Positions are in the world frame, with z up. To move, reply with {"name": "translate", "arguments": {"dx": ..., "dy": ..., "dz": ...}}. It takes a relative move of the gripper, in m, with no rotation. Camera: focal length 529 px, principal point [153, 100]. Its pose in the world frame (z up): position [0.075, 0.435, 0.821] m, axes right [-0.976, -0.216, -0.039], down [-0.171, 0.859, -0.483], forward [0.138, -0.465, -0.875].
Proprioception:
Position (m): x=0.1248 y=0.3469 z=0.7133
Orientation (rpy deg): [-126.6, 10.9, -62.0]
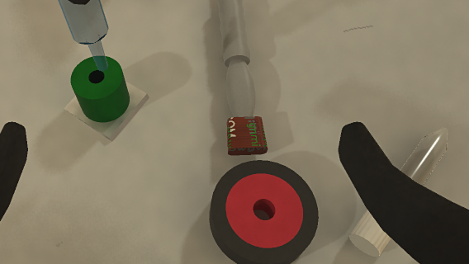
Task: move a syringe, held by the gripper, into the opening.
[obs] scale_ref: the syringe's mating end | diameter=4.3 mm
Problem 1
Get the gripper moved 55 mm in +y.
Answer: {"name": "translate", "arguments": {"dx": 0.0000, "dy": 0.0550, "dz": 0.0000}}
